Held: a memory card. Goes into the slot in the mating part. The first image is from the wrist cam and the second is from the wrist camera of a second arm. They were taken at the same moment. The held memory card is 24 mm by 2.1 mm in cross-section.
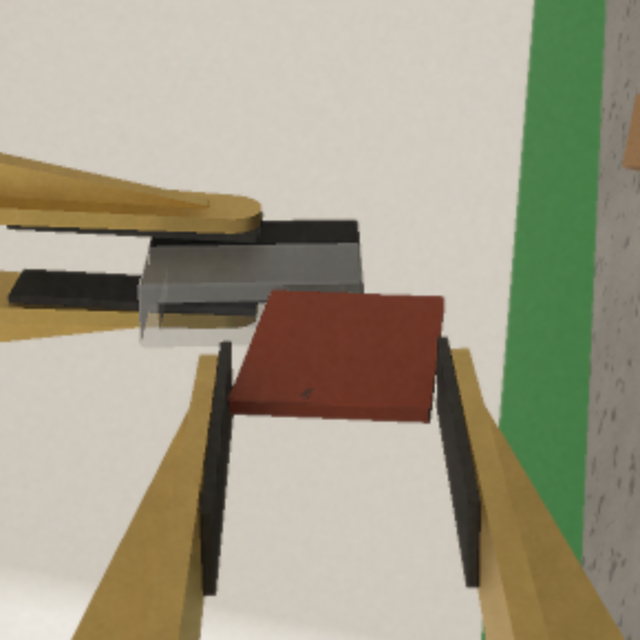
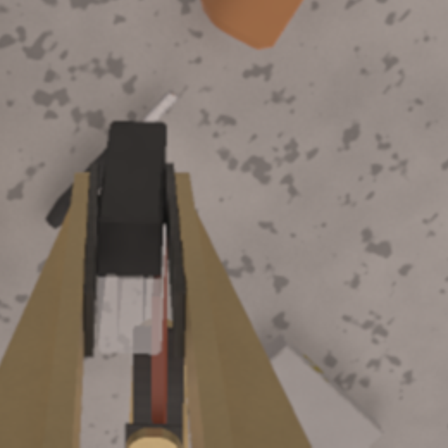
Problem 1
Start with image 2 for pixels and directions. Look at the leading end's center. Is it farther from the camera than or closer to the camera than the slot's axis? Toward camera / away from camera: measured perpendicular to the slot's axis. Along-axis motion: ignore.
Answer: Farther

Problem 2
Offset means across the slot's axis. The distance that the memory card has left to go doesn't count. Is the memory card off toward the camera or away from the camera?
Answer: away from the camera

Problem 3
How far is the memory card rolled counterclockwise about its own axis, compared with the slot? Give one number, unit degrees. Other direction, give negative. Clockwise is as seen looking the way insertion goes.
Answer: 0

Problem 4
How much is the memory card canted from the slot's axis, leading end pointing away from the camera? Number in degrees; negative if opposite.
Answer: 8

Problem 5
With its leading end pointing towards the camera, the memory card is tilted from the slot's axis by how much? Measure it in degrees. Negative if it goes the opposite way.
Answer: -8
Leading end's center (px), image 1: (357, 299)
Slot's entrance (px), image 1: (251, 315)
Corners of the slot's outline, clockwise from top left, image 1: (158, 303), (343, 300), (343, 326), (160, 330)
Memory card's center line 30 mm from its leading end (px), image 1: (330, 403)
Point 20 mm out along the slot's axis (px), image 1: (246, 382)
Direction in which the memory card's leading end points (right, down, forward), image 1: [0.10, -0.26, 0.96]
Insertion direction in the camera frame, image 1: [-0.04, -0.28, 0.96]
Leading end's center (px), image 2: (160, 263)
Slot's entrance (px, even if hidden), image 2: (133, 292)
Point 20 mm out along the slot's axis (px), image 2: (133, 391)
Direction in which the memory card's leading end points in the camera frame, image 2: [-0.01, -0.98, -0.21]
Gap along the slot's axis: 4.1 mm
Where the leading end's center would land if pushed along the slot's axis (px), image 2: (160, 243)
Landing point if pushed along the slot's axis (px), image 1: (356, 287)
